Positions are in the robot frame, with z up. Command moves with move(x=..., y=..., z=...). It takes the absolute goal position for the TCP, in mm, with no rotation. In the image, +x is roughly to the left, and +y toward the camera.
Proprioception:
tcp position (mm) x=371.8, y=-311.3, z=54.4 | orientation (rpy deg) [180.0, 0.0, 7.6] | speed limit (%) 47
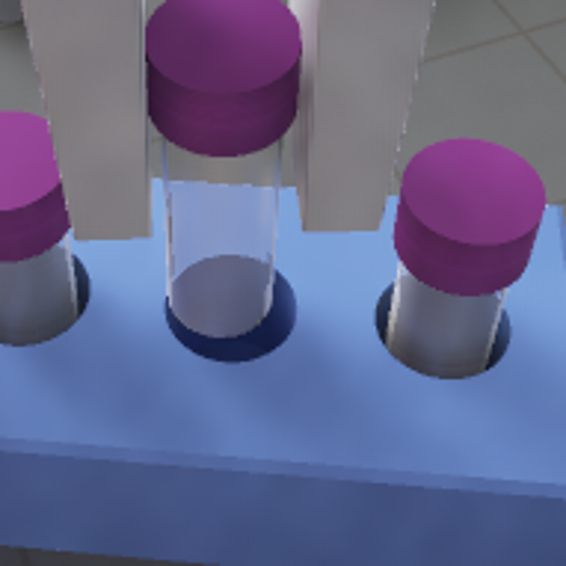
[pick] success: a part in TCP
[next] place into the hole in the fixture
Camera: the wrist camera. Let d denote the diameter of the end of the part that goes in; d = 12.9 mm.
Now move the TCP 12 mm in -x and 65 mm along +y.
move(x=359.8, y=-246.3, z=54.4)
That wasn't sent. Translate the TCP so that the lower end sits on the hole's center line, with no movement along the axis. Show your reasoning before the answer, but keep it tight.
Now at x=371.8, y=-311.3, z=54.4
Move by x=-1.3, y=-0.2, z=0.0
x: 371.8 - 1.3 = 370.5
y: -311.3 - 0.2 = -311.5
z: 54.4 + 0.0 = 54.4
Answer: move(x=370.5, y=-311.5, z=54.4)
